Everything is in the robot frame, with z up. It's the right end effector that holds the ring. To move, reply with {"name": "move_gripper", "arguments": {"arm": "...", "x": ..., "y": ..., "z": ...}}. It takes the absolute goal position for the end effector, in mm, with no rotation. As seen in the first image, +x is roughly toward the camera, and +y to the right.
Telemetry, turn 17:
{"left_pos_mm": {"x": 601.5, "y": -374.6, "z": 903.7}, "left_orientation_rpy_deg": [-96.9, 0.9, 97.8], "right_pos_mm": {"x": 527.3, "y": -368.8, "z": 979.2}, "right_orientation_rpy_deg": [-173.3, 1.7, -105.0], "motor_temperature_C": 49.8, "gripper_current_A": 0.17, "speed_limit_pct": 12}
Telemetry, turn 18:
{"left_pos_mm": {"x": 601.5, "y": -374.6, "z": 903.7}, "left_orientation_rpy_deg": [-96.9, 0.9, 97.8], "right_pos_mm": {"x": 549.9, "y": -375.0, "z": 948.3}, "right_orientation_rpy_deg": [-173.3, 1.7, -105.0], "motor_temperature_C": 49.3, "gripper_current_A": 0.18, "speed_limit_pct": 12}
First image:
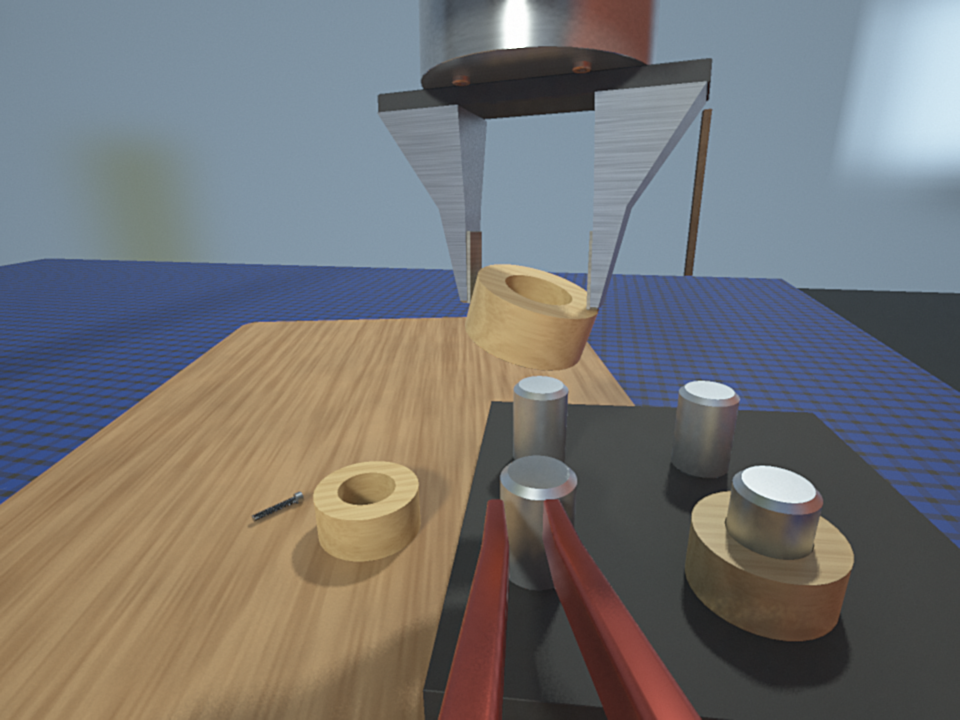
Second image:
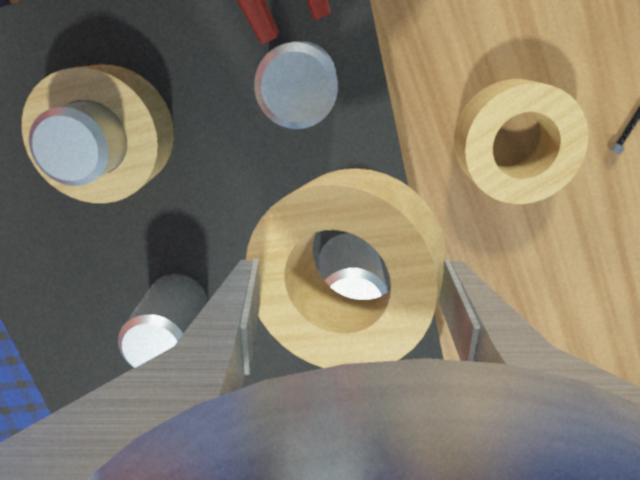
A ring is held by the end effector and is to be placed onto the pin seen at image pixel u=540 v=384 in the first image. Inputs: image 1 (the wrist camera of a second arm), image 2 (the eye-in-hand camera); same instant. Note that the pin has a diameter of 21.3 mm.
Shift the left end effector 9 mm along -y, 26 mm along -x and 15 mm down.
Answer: {"name": "move_gripper", "arguments": {"arm": "left", "x": 575.5, "y": -383.6, "z": 888.7}}
